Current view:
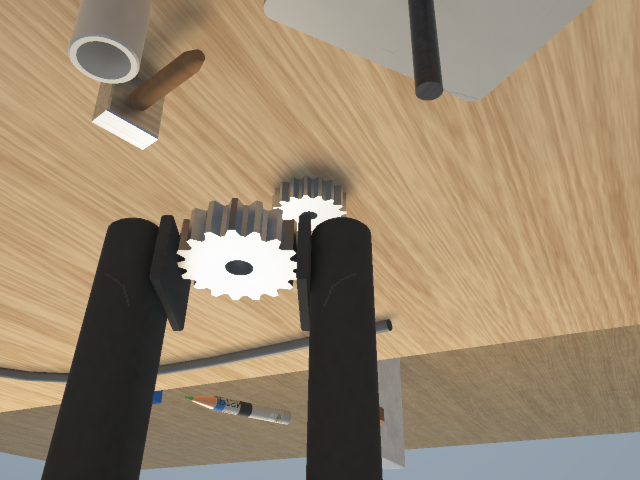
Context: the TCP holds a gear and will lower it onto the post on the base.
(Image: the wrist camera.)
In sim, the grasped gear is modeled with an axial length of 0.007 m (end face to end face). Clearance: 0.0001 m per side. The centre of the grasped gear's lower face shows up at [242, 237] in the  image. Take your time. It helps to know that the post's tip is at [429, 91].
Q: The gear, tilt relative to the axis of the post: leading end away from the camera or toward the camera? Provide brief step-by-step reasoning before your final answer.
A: Leading end at [242, 237]
10 mm back along its center line: [238, 279]
If it were straight, that would be at [238, 282]
The difference has a component of 3.0 px toward the camera
At about 2.28 px/mm, that's 3.0 / 2.28 = 1.3 mm
Its rear end leans asin(1.3 / 10) = 7° that way, so its leading end points away from the camera
Answer: Away

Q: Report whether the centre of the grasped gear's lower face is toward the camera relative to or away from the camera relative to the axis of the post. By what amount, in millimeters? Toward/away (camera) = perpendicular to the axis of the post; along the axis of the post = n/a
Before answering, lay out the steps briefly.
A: Leading end at [242, 237], post at [429, 91]
Gap along the axis ≈ 22.5 mm
Pushed straight on, it lands at [249, 147]
Its miss has a component of 55.3 px away from the camera
Scale that way ≈ 3.12 px/mm
Offset = 55.3 / 3.12 = 17.7 mm
Answer: Away, 17.7 mm

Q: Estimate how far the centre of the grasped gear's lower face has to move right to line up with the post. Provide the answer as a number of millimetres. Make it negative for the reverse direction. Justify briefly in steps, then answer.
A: Leading end at [242, 237], post at [429, 91]
Gap along the axis ≈ 22.5 mm
Pushed straight on, it lands at [249, 147]
Its miss has a component of 178.9 px left
Scale that way ≈ 4.84 px/mm
Offset = 178.9 / 4.84 = 37.0 mm
Answer: 37.0

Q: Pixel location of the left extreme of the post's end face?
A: [415, 91]

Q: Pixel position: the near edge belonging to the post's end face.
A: [431, 81]

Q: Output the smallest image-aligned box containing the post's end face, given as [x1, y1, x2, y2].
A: [415, 81, 443, 100]

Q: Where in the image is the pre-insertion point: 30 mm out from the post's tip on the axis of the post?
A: [441, 225]

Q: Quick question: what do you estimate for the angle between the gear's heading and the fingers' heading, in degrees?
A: 0 deg

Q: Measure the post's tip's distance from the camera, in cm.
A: 12.7 cm

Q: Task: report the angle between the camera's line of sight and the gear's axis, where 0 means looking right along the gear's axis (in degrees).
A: 54 deg

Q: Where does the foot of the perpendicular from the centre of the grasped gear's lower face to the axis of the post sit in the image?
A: [438, 189]

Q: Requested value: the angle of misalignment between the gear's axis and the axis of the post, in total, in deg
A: 8 deg
